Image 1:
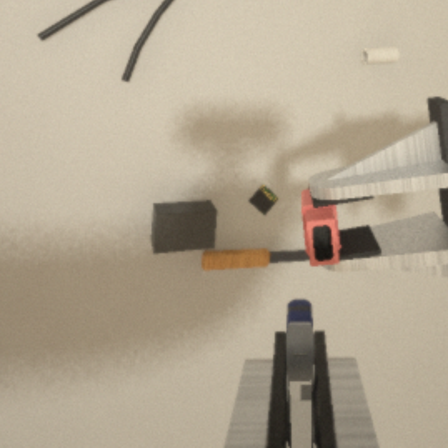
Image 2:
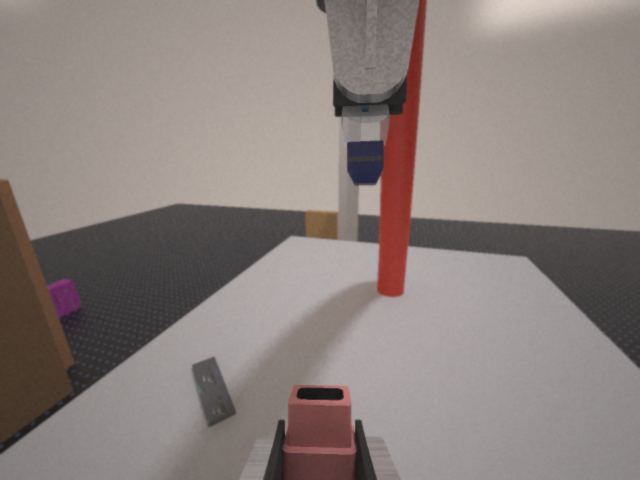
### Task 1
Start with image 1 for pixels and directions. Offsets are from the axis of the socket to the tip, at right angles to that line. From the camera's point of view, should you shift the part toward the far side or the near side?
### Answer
The far side
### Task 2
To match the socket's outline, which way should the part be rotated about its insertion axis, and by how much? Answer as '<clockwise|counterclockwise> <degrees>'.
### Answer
counterclockwise 5
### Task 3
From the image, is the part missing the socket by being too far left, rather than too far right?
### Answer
Yes
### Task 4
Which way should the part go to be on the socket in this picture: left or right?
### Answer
right
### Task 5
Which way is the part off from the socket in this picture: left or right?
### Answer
left
